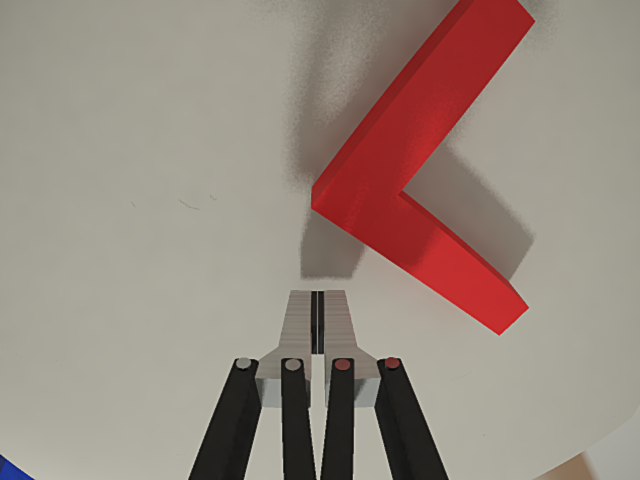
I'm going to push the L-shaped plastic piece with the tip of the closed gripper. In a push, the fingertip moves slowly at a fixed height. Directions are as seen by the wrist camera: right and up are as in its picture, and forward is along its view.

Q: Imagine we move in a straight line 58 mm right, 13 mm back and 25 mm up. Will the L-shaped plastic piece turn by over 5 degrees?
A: Yes.
